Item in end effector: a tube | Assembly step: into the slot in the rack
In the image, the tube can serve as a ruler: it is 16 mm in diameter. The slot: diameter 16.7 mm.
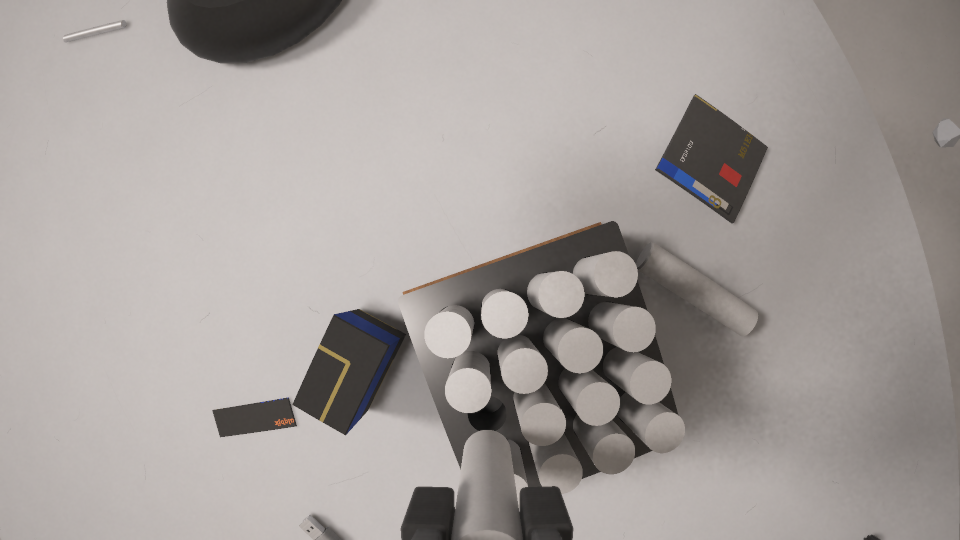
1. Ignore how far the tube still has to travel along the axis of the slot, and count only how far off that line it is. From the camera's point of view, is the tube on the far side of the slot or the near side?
The far side
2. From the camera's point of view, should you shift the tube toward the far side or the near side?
The near side
